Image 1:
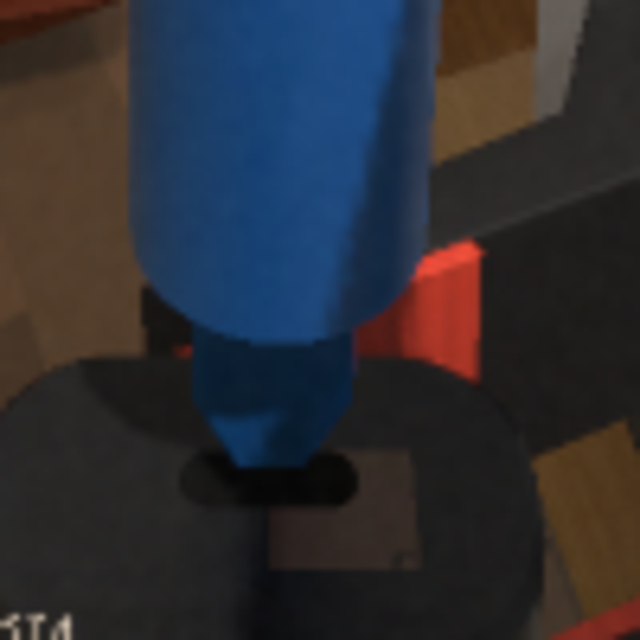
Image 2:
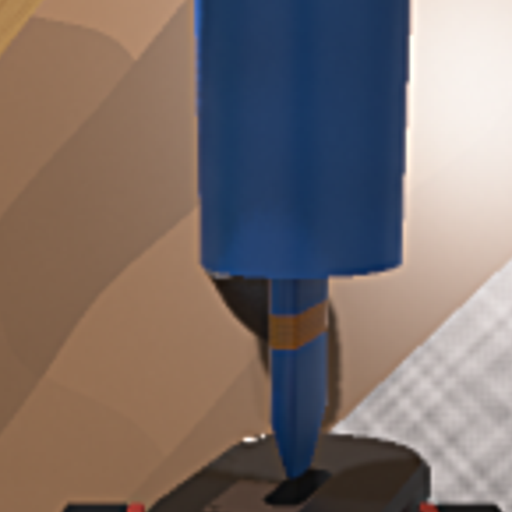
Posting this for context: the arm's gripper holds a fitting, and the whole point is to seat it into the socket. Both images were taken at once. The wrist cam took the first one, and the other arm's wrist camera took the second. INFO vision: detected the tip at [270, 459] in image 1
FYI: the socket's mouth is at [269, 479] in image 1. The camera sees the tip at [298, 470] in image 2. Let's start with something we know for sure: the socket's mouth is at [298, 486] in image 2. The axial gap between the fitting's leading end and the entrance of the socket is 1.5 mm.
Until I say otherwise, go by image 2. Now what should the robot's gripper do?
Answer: It's lined up and straight, so guide it straight in.
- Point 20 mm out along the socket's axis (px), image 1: [277, 208]
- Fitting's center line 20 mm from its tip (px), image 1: [278, 186]
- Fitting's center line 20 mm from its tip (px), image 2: [300, 234]
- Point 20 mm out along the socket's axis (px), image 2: [300, 253]
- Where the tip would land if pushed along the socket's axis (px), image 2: [298, 486]
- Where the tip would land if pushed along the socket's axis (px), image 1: [269, 479]

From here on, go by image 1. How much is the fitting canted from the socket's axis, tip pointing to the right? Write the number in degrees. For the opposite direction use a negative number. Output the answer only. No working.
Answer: 0

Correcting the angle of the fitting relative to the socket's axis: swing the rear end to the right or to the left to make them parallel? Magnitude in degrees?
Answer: 0°
